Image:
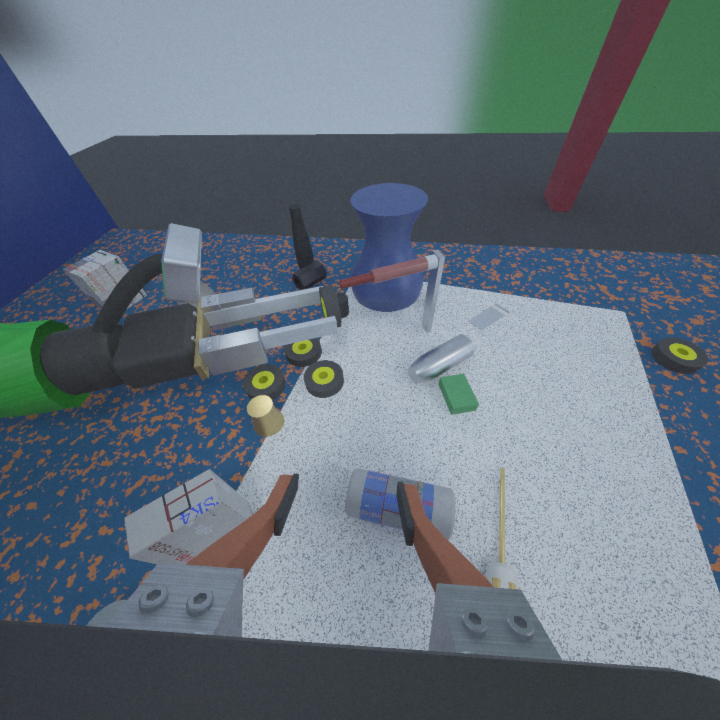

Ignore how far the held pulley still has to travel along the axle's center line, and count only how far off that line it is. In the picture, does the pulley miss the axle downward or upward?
It misses downward in the picture.

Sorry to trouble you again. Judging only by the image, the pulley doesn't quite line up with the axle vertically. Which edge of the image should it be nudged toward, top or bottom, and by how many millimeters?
Top, 19 mm

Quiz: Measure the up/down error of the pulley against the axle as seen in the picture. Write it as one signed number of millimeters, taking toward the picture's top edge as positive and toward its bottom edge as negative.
-19 mm

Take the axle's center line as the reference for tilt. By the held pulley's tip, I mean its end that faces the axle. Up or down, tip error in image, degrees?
Down 3°

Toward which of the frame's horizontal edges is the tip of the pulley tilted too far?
Toward the bottom edge
